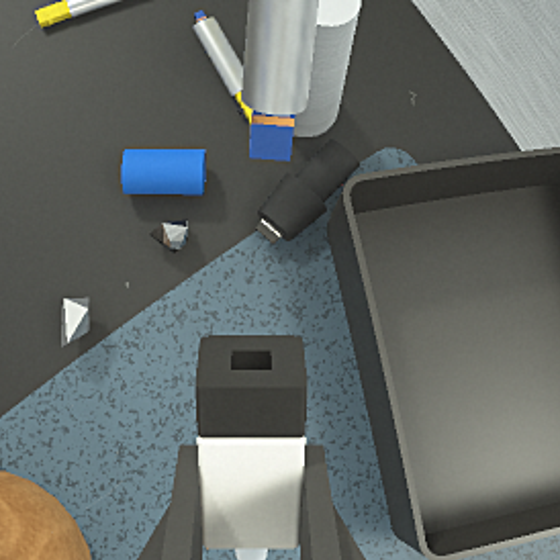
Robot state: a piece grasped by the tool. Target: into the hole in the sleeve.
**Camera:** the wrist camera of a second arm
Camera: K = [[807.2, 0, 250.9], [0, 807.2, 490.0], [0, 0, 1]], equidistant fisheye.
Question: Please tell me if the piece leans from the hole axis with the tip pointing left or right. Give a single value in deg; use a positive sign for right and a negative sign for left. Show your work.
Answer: Tip at (269, 153)
10 mm back along its center line: (278, 57)
If it were straight, that would be at (270, 56)
The difference has a component of 8.2 px right
At about 10.54 px/mm, that's 8.2 / 10.54 = 0.8 mm
Its back end leans asin(0.8 / 10) = 5° that way, so its tip points left
So: -5
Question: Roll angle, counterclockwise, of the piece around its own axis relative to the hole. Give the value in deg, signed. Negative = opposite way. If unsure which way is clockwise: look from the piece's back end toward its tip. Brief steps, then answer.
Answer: Across its tip, its midline runs from (249, 151) to (289, 155)
Matched to the hole, that would run from (249, 151) to (289, 155)
So it's rolled about 0°
So: 0
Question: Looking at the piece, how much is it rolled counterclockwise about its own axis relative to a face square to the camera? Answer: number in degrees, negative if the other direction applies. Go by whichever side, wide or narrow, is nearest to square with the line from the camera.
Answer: 3
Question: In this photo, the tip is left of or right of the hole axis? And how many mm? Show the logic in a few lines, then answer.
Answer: Tip at (269, 153), hole at (251, 359)
Gap along the axis ≈ 24.2 mm
Pushed straight in, it lands at (267, 362)
Its miss has a component of 15.7 px right
Scale that way ≈ 8.83 px/mm
Offset = 15.7 / 8.83 = 1.8 mm
So: Right, 1.8 mm
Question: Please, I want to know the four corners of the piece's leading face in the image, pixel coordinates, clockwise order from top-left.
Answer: (249, 145), (288, 148), (290, 161), (249, 158)
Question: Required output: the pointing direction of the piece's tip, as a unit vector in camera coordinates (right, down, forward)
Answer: [-0.08, 0.73, 0.67]
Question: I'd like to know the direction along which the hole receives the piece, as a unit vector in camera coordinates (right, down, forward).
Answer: [0.00, 0.79, 0.62]
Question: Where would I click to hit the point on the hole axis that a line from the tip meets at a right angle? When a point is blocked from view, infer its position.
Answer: (251, 152)
